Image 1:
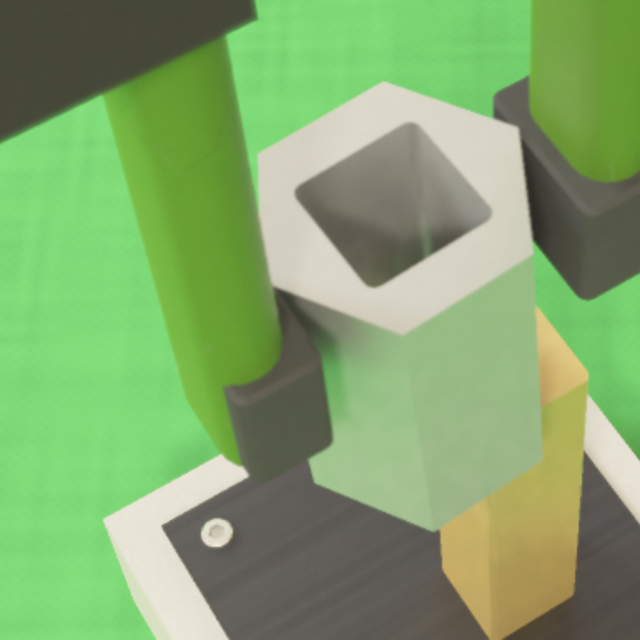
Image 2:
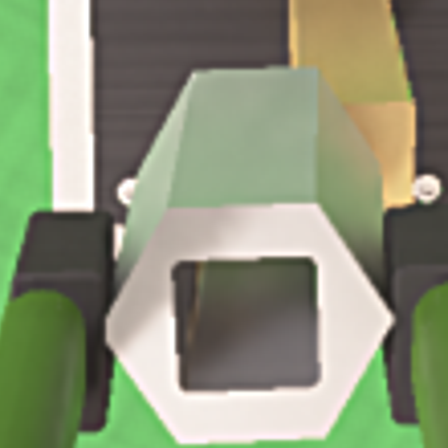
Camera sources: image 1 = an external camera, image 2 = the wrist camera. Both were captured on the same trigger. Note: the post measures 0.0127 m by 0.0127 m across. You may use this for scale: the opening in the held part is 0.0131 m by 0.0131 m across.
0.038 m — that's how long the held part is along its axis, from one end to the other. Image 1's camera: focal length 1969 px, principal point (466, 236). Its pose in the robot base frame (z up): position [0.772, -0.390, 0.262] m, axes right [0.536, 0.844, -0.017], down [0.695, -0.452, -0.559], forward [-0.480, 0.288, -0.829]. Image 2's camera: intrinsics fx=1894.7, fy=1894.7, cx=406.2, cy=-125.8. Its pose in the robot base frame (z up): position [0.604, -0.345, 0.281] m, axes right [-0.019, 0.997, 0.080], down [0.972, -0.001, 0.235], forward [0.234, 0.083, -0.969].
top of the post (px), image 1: (508, 362)
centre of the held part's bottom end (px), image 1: (424, 414)
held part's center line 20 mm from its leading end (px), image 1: (409, 313)
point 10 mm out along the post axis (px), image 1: (508, 311)
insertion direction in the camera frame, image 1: [0.02, 0.56, 0.83]
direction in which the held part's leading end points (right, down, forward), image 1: [0.05, 0.55, 0.83]
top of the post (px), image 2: (357, 157)
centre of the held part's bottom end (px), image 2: (259, 167)
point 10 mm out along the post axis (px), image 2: (362, 192)
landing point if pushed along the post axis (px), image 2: (259, 165)
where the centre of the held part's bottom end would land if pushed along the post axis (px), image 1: (424, 417)
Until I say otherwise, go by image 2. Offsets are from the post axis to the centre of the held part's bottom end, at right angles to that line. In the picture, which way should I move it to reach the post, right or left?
right
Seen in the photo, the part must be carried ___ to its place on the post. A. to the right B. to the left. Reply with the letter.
A
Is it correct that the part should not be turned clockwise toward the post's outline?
No
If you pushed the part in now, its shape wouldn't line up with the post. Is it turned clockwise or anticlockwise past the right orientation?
It's turned anticlockwise past it.
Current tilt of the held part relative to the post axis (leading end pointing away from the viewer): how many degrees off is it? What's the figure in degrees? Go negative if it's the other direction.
+1
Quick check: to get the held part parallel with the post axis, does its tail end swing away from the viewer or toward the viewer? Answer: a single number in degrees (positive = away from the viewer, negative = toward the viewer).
+1
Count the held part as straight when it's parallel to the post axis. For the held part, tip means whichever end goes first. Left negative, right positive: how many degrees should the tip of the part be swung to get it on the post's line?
-2°
